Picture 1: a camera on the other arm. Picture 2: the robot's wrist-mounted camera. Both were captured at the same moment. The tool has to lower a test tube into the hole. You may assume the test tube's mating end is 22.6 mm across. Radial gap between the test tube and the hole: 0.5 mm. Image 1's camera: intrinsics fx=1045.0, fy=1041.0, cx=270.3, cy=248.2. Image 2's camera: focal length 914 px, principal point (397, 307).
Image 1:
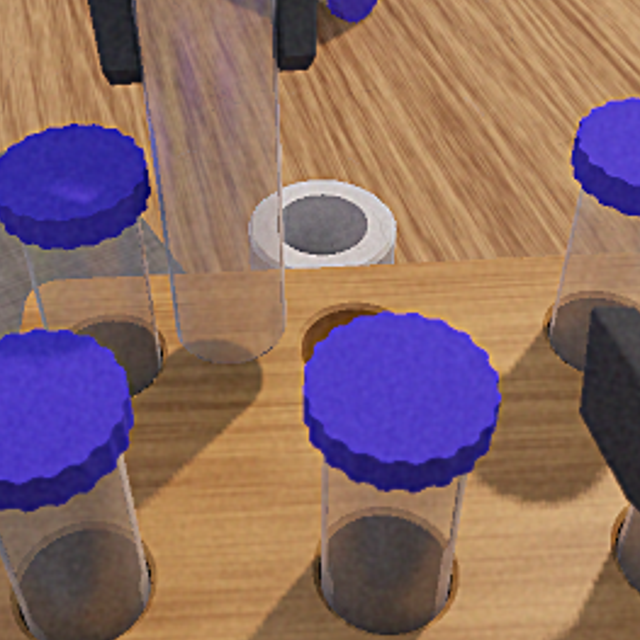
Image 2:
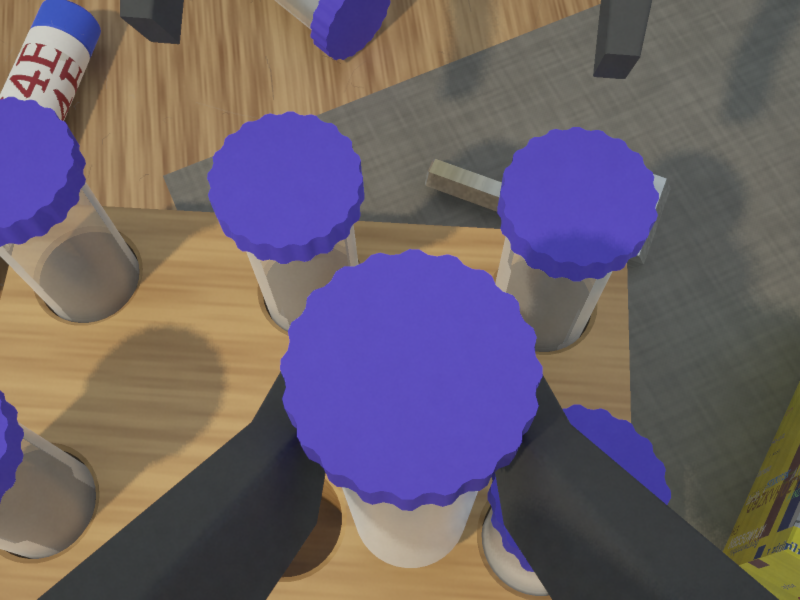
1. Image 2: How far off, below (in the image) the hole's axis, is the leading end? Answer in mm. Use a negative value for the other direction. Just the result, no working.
-0.1
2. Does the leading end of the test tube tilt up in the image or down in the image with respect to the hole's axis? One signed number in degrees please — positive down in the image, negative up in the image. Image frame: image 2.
0.0
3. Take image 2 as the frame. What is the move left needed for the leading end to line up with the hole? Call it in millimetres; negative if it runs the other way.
26.3
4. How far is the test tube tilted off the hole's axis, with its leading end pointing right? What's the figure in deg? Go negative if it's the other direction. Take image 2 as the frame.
0.0
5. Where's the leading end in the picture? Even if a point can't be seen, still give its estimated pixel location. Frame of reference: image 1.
(231, 325)
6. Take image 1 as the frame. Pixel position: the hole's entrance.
(356, 345)
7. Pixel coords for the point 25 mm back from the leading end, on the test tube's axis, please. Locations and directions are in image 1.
(223, 236)
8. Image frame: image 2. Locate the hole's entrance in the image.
(286, 519)
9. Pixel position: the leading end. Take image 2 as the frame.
(410, 510)
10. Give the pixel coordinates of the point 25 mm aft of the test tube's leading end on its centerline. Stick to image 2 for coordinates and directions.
(410, 486)
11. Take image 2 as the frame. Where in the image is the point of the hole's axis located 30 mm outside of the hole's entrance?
(265, 492)
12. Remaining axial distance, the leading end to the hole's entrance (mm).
10.0 mm
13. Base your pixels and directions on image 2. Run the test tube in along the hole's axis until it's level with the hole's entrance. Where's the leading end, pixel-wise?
(410, 518)
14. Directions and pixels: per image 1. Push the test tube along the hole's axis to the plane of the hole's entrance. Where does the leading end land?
(233, 357)
